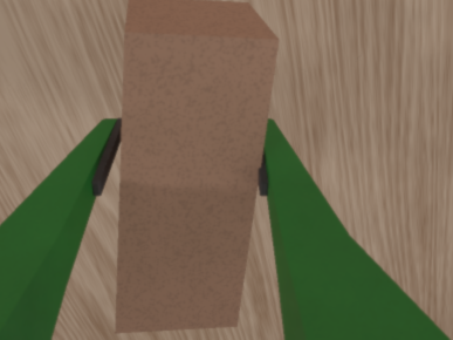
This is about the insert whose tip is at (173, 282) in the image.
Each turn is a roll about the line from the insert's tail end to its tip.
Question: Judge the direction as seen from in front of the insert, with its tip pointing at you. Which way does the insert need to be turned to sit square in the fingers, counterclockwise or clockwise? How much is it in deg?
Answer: 8 degrees counterclockwise
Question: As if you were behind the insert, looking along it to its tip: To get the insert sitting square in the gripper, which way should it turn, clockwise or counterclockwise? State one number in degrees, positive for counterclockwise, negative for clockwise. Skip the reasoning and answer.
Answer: -8
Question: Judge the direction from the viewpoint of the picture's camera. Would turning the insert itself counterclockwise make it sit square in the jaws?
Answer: No
